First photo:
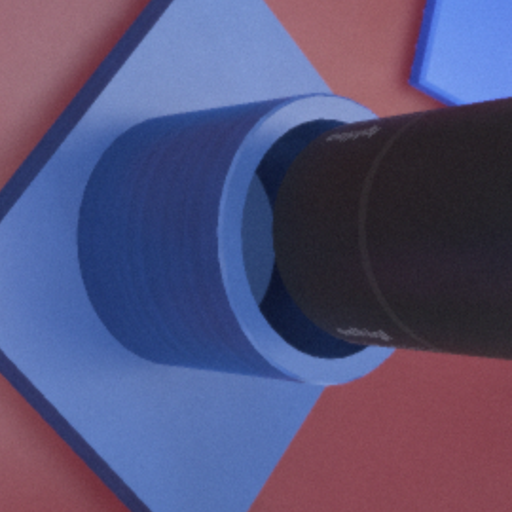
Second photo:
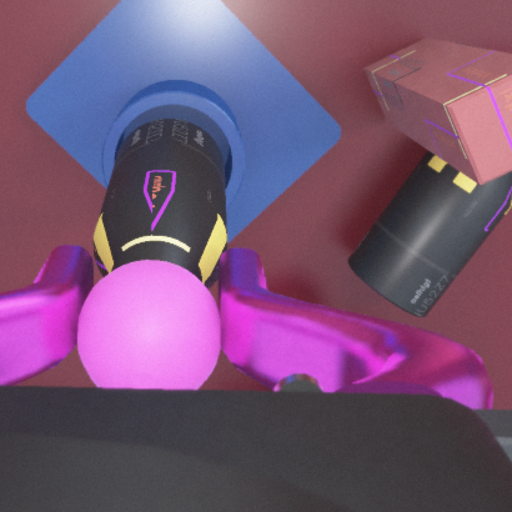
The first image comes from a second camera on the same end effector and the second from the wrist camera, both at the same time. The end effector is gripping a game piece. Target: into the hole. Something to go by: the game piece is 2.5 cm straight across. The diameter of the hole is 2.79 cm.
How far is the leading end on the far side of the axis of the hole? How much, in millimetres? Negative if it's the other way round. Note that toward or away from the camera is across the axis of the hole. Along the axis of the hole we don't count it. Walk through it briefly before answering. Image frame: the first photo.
The first photo: leading end at (368, 232), hole at (331, 238)
The second photo: leading end at (170, 168), hole at (173, 163)
Let g be the gap along the axis, d the offset away from the first photo's camera, and s the offset downward in the first photo
s ≈ -0.6 mm
In the first photo it looks 3.7 mm out along the axis: 0.77 g + 0.64 d = 3.7
In the second photo it looks 1.4 mm out along the axis: 0.22 g - 0.97 d - 0.14 s = 1.4
Solving: g = 5.0 mm, d = -0.2 mm
Answer: -0.2

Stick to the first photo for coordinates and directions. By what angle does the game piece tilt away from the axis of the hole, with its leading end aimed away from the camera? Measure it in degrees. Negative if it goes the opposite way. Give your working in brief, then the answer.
Leading end at (368, 232)
10 mm back along its center line: (439, 230)
If it were straight, that would be at (454, 231)
The difference has a component of 13.1 px toward the camera
At about 6.58 px/mm, that's 13.1 / 6.58 = 2.0 mm
Its rear end leans asin(2.0 / 10) = 12° that way, so its leading end points away from the camera
Answer: +12

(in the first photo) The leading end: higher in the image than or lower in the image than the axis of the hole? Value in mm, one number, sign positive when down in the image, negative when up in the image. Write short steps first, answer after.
Leading end at (368, 232), hole at (331, 238)
Gap along the axis ≈ 5.0 mm
Pushed straight in, it lands at (330, 233)
Its miss has a component of 5.0 px up in the image
Scale that way ≈ 8.62 px/mm
Offset = 5.0 / 8.62 = 0.6 mm
Answer: -0.6
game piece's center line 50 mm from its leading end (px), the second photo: (154, 291)
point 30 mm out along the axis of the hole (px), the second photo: (167, 196)
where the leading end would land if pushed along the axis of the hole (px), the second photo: (170, 164)

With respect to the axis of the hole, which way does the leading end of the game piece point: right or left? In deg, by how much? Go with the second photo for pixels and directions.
right, 1°
